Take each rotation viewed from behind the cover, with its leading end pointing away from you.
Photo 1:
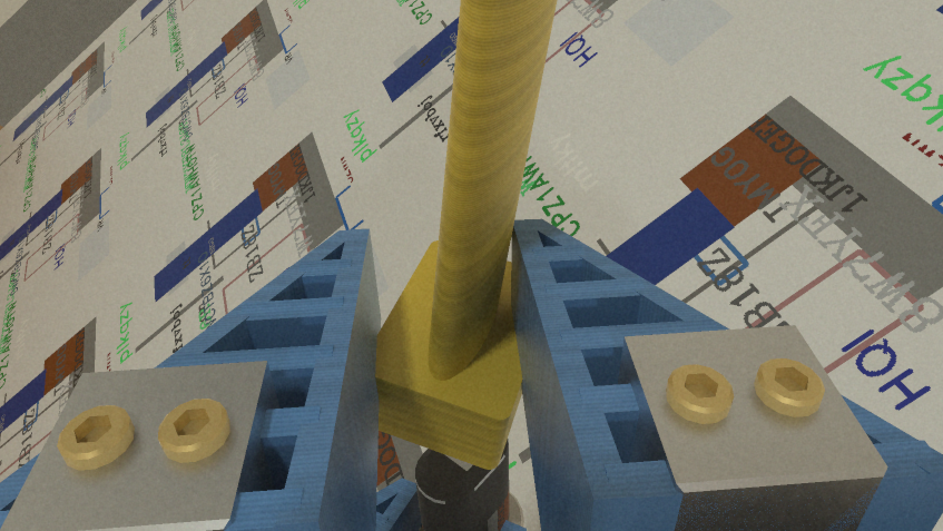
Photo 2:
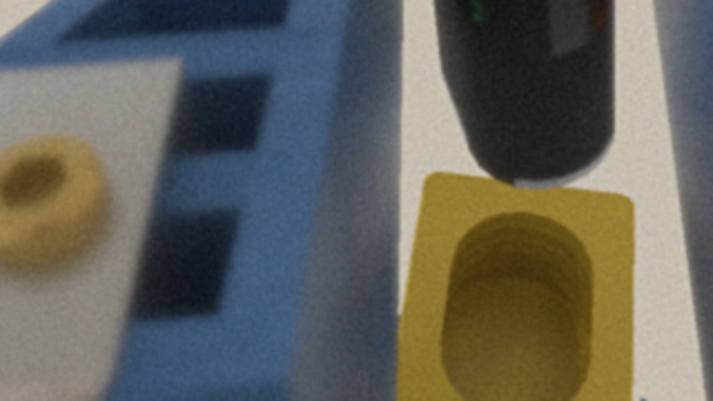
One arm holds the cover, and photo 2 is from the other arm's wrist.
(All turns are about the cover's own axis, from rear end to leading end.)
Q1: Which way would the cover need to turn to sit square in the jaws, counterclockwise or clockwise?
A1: counterclockwise

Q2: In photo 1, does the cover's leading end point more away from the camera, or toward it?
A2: away
